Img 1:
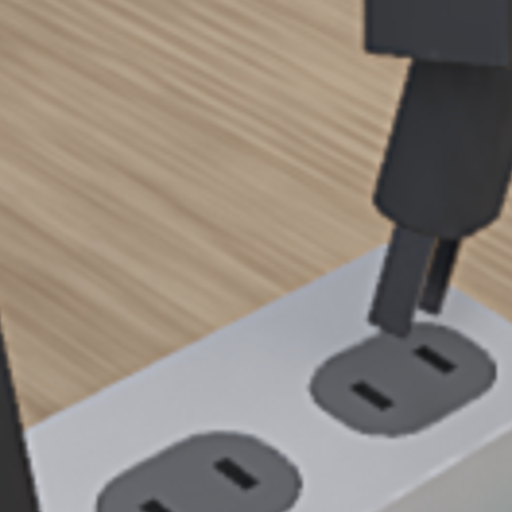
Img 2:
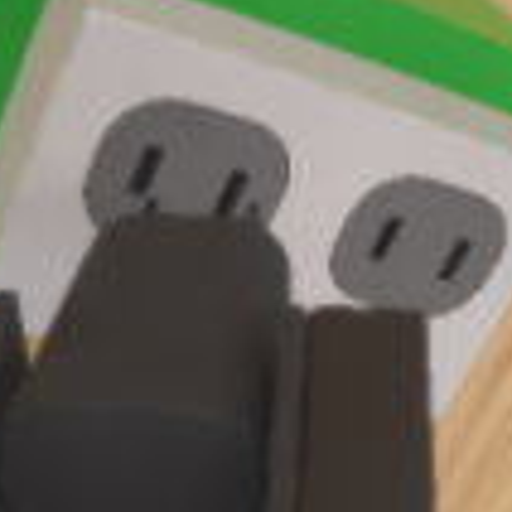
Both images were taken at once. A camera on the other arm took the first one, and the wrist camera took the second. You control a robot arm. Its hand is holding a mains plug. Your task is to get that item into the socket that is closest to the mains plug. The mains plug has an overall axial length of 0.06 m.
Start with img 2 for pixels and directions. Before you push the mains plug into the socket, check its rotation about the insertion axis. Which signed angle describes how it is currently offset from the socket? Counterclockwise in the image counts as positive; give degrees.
+23°
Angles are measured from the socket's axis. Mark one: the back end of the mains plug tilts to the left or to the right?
left
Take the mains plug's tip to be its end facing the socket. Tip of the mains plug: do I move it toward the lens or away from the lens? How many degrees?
Toward the lens, 16°
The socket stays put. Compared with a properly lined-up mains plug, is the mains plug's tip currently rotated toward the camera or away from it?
The tip is rotated 16° away from the camera.
